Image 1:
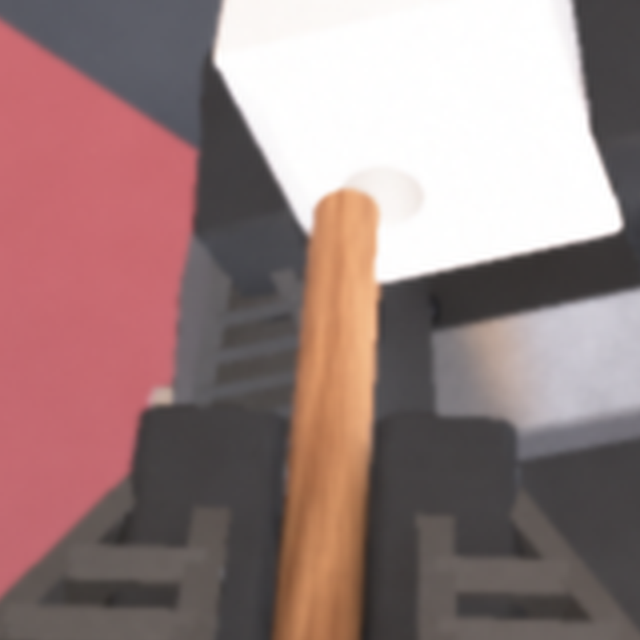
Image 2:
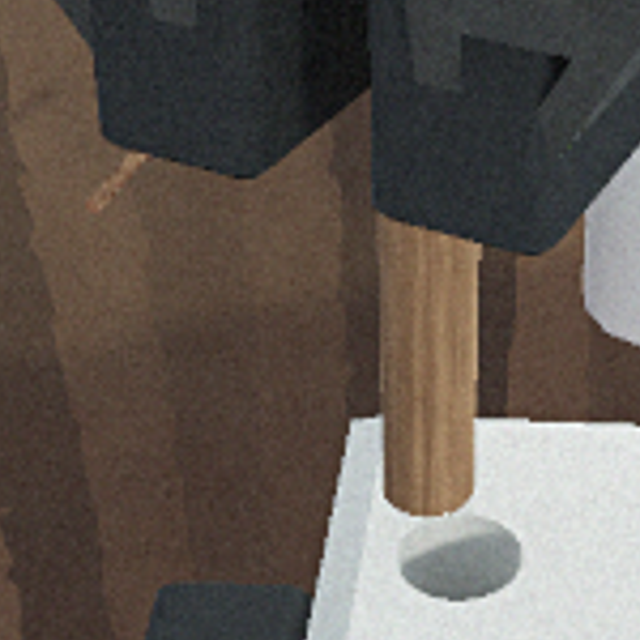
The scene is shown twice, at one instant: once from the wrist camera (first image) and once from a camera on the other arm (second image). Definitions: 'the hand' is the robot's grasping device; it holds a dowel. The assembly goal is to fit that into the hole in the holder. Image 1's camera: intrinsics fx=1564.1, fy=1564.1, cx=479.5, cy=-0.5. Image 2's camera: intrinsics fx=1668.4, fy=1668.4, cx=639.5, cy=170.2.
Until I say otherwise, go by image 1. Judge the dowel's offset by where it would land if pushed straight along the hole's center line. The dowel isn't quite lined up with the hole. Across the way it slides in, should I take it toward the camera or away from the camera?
away

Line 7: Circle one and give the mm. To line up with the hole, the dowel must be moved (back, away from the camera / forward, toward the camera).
Back, away from the camera, 1.3 mm

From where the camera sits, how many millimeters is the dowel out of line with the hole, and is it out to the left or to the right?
2.4 mm, to the left
